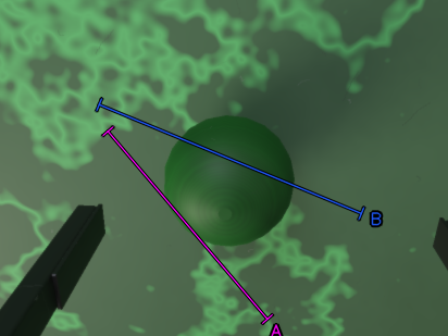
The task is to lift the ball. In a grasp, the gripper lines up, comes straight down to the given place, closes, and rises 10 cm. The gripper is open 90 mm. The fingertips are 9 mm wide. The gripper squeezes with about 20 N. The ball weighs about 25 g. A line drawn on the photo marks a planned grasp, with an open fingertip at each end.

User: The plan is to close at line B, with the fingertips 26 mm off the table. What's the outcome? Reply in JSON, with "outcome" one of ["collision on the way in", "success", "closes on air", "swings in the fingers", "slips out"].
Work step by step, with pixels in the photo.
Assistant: Open fingertips: [99, 104] and [361, 213]
Way in: clear.
The fingers overlap it by 16 mm from their tips.
Width at the pads: 39 mm
Once gripped, the pads press on it about 20° from head-on.
Weight: about 25 g
Center of mass: [229, 180], 9 mm horizontally from the middle of where it's gripped
The pads can hold that.
Answer: {"outcome": "success"}
